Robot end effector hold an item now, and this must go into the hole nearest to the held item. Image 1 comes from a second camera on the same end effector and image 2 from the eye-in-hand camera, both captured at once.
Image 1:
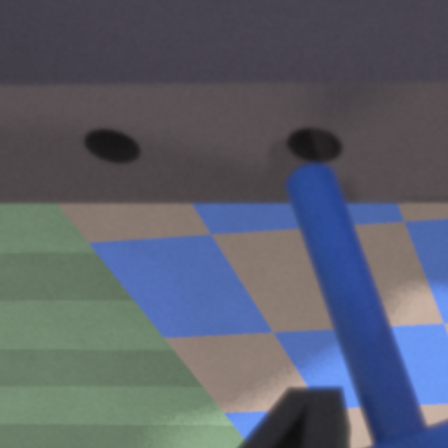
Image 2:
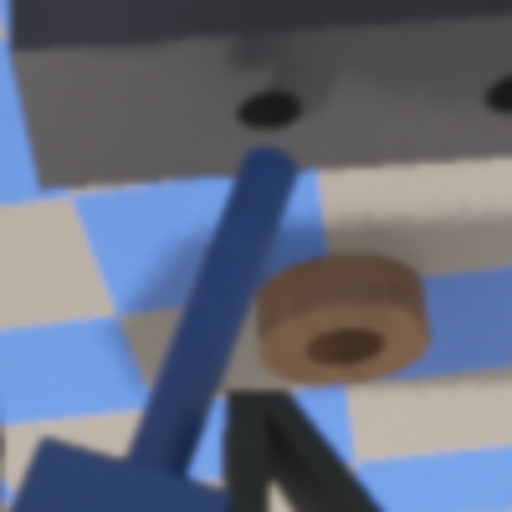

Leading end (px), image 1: (308, 174)
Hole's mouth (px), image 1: (314, 145)
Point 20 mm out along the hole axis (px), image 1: (287, 341)
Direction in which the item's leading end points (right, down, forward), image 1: [-0.33, -0.82, 0.47]
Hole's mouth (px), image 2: (269, 111)
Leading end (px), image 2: (274, 158)
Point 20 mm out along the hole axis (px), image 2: (294, 346)
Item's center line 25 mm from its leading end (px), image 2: (162, 449)
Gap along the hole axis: 3.8 mm
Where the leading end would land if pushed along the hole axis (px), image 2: (269, 117)
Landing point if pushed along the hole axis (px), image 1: (313, 140)
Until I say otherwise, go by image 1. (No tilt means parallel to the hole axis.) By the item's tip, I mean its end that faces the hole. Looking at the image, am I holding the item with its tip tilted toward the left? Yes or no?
Yes
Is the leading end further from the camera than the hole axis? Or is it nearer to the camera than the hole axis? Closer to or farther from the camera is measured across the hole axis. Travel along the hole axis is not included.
Nearer
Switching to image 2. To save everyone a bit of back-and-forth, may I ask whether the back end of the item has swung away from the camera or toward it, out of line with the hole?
Toward
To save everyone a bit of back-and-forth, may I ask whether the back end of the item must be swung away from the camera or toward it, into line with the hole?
Away
